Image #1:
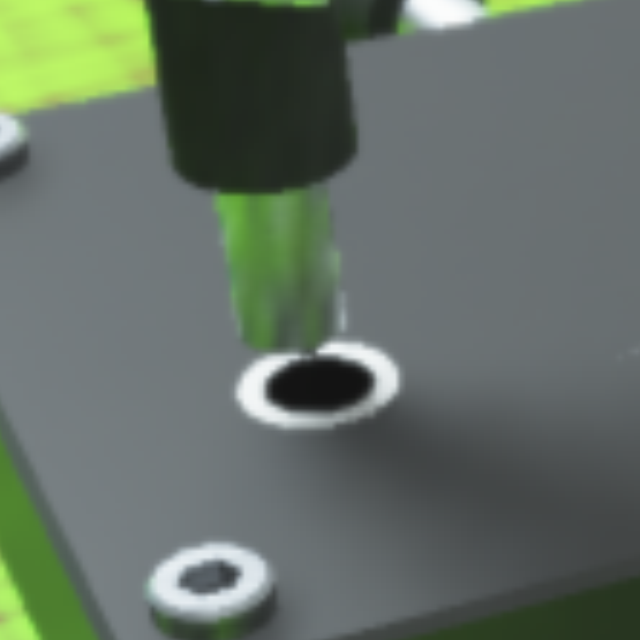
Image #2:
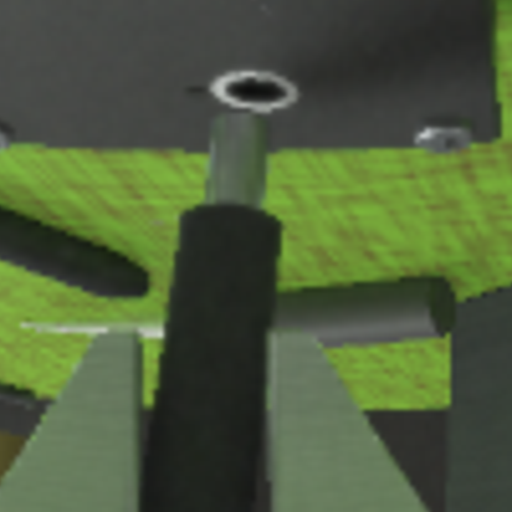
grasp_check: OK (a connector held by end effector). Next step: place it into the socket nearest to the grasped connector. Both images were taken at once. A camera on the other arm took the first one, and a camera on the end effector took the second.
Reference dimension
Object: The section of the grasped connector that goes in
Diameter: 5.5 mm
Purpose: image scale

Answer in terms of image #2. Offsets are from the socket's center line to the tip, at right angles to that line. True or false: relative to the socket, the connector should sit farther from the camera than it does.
False
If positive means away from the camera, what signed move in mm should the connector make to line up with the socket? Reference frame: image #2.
-1 mm
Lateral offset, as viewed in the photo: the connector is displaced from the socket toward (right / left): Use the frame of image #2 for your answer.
Left
